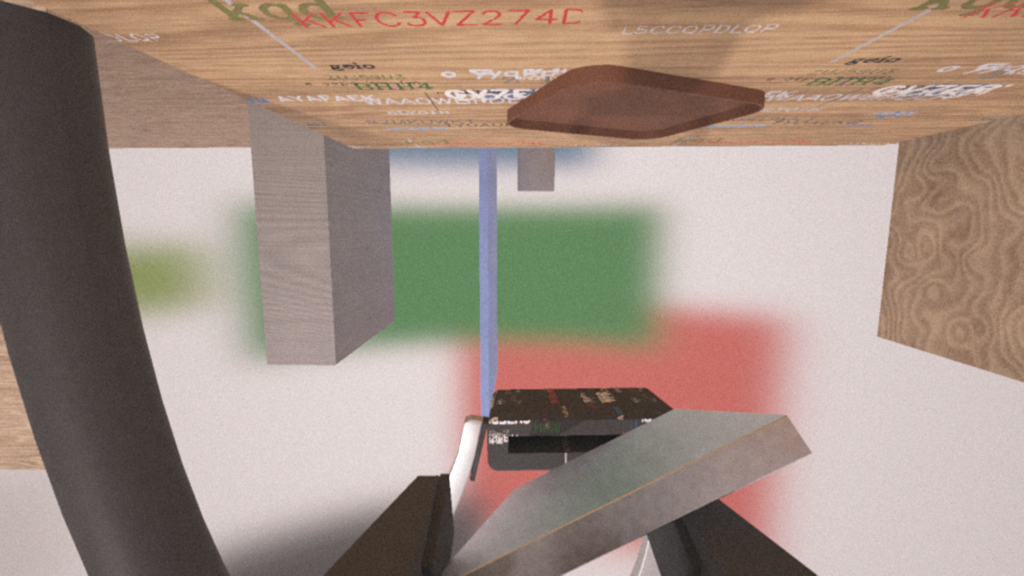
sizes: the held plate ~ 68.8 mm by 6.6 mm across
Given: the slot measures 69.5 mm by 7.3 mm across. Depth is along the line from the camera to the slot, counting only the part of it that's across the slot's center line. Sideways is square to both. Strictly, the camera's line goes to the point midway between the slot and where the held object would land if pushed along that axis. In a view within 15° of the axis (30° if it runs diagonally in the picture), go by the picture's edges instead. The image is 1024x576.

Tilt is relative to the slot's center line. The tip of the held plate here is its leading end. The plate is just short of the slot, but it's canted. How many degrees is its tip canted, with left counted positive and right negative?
-2°
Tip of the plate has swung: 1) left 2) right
2
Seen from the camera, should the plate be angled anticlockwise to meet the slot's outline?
No
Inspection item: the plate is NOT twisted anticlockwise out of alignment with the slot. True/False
False
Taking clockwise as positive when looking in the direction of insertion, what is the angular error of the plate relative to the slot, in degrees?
-26°
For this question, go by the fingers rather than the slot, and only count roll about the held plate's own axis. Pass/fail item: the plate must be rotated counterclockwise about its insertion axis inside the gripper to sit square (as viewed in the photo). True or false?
False
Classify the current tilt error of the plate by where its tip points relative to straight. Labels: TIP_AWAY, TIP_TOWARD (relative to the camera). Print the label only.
TIP_AWAY
